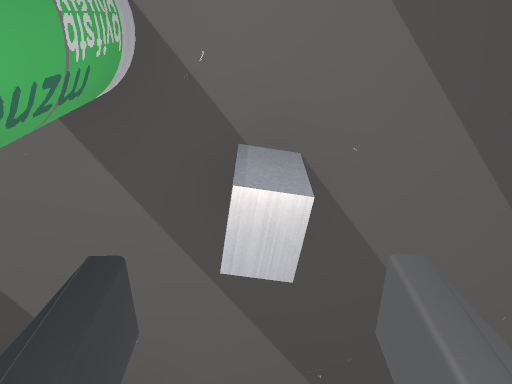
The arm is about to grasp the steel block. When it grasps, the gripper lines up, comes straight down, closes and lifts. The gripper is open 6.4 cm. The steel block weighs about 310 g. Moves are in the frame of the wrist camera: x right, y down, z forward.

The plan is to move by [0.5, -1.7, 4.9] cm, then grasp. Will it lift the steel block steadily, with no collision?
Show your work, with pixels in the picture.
Open fingertips: [187, 217] and [351, 217]
Their height above the table: 2.4 cm
Way in: clear.
The fingers overlap it by 1.9 cm from their tips.
Width at the pads: 2.8 cm
Once gripped, the pads press on it head-on.
Weight: about 310 g
Center of mass: [263, 208], 0.3 cm horizontally from the middle of where it's gripped
The pads can hold that.
Answer: Yes

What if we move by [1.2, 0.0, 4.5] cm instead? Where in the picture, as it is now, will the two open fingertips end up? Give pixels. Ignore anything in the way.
[204, 263] and [373, 262]

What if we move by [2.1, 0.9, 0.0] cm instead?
[213, 331] and [460, 330]

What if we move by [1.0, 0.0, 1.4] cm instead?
[182, 283] and [397, 282]

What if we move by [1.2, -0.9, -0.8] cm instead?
[172, 266] and [441, 265]

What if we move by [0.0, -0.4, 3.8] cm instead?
[167, 255] and [345, 254]
